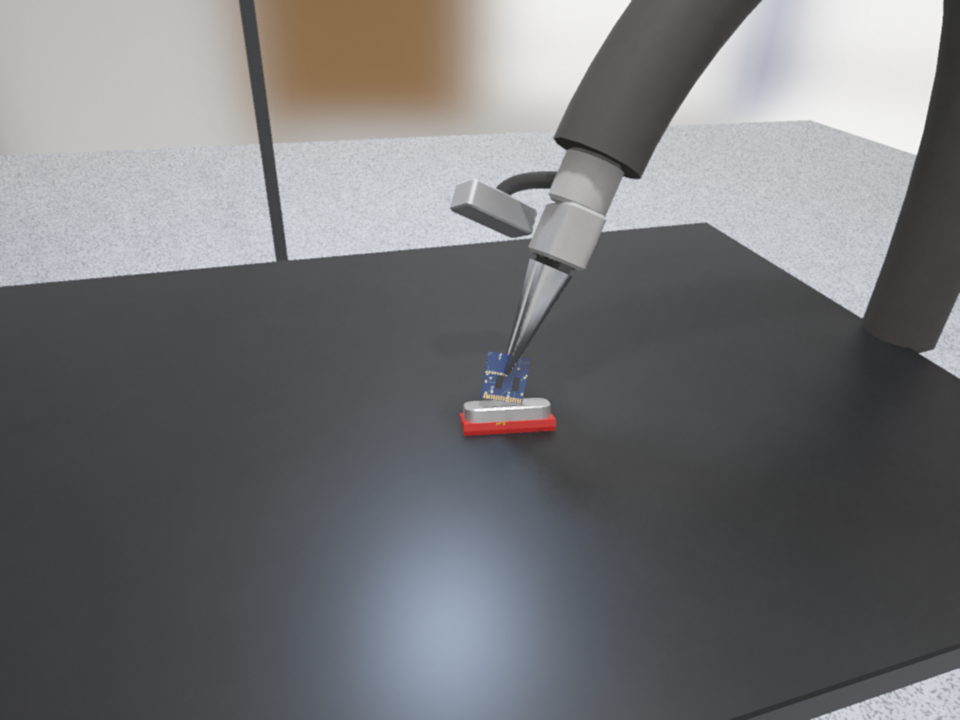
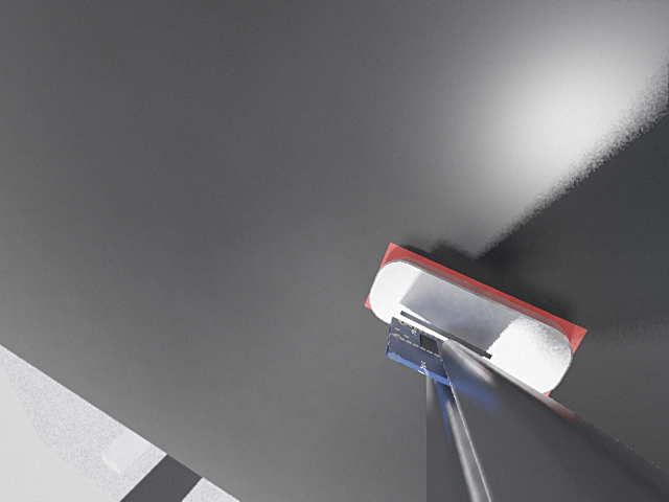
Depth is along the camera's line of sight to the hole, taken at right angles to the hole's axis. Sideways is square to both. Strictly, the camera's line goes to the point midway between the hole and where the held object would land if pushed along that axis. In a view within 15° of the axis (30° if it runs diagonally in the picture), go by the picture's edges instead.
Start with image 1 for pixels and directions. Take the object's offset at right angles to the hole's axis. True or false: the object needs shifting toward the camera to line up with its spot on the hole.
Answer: False
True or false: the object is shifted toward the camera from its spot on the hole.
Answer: True
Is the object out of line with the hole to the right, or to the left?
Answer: left
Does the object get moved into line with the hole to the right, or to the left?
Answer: right
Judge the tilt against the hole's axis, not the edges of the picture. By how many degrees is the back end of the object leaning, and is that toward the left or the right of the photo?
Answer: 10°, toward the right.
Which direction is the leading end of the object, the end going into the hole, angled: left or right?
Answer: left
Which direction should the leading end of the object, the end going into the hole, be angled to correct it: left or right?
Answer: right
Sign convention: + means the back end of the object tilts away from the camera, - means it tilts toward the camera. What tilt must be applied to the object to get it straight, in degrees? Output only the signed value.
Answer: -9
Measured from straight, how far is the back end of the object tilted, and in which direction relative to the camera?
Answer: 9°, away from the camera
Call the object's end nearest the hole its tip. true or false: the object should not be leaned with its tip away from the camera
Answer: false
